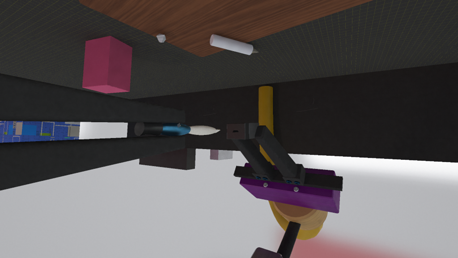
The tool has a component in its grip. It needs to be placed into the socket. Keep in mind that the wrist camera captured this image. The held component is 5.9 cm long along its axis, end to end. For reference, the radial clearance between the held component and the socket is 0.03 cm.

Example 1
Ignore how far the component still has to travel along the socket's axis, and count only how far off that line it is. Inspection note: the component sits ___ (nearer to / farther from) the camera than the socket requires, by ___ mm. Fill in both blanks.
Farther from, 6.0 mm
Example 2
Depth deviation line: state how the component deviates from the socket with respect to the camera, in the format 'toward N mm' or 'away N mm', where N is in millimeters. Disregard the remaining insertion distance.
away 6.0 mm
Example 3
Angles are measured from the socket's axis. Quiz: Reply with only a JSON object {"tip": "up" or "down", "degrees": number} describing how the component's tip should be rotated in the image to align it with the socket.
{"tip": "up", "degrees": 3}
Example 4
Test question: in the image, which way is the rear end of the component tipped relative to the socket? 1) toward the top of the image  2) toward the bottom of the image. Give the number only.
1
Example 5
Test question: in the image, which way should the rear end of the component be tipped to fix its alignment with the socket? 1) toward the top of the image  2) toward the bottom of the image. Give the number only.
2
